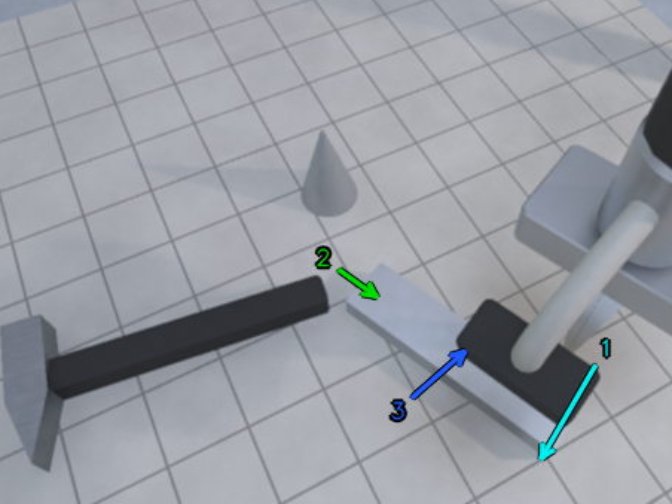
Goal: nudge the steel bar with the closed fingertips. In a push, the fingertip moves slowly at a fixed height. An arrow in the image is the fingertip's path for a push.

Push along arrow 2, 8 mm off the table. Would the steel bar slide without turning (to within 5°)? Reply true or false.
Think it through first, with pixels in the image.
The push goes from [339, 270] to [375, 296].
In the image, it goes mostly right.
The center of mass is at [458, 354].
The push's line passes through the center of mass.
Pushing right, through the center of mass, slides it with almost no turn.
Answer: true
